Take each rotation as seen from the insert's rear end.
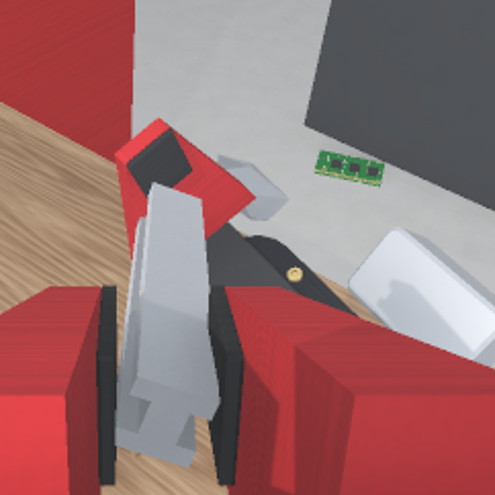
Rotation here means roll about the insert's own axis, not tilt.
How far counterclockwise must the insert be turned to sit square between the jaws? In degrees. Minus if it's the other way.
+18.9
